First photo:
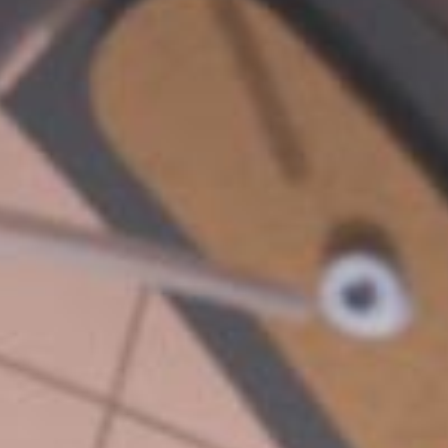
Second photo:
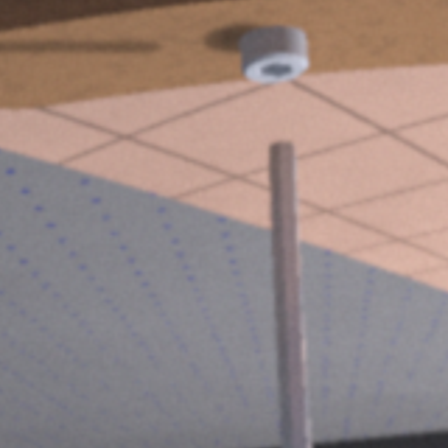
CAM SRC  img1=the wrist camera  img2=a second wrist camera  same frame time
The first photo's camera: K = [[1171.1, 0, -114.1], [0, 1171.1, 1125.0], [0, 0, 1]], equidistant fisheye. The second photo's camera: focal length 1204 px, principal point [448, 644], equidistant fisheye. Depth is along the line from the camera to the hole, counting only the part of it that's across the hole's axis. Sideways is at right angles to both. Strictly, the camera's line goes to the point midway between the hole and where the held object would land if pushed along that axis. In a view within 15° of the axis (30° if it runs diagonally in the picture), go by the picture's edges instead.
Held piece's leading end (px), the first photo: [297, 305]
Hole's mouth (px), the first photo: [357, 292]
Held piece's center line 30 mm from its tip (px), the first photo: [82, 248]
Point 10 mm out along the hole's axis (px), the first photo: [309, 282]
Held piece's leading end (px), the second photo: [281, 145]
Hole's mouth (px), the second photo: [274, 70]
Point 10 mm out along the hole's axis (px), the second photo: [281, 158]
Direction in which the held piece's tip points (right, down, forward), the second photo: [-0.07, -1.00, -0.01]
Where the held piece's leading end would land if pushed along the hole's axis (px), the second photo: [276, 80]
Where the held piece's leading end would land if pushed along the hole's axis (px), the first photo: [334, 311]
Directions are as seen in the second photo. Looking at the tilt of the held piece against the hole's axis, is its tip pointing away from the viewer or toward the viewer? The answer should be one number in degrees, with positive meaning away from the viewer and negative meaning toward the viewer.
+2.8
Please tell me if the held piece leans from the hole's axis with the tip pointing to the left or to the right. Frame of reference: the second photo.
Right
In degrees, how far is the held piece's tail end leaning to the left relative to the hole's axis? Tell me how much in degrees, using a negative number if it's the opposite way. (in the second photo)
+2.3
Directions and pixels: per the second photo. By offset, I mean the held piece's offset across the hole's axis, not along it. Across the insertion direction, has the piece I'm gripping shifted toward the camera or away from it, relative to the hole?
It has shifted away from the camera.
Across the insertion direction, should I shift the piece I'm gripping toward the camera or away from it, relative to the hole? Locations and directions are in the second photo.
I should shift it toward the camera.
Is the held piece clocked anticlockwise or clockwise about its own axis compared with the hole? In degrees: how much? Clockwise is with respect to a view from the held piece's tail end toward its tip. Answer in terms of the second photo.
Can't tell exactly from this view: somewhere between 0.0 deg and 31.0 deg anticlockwise. I'd look again from closer, or from another side.
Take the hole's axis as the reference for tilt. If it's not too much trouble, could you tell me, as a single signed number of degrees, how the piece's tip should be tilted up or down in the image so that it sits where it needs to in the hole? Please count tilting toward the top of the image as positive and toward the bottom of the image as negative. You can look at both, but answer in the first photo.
+3.6°
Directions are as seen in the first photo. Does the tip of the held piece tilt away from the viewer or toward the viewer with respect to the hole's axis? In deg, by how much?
Away, 0.2 deg
